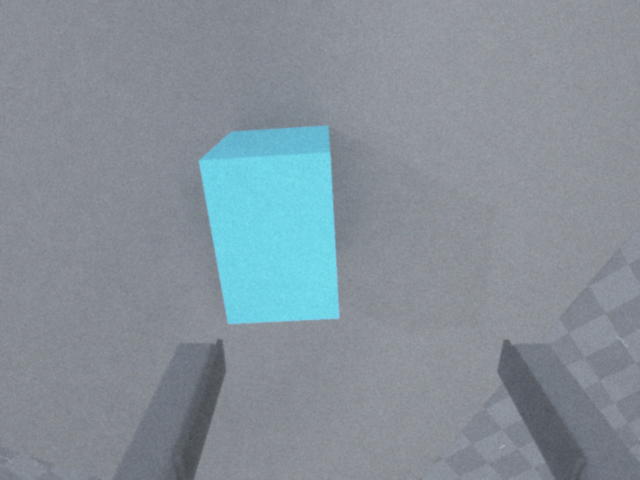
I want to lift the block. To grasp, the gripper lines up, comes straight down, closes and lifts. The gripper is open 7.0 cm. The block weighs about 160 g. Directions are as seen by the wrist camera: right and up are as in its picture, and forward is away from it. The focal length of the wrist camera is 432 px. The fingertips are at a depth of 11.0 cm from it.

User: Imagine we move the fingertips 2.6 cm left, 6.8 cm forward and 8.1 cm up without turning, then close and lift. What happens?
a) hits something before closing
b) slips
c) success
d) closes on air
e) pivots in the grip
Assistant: d
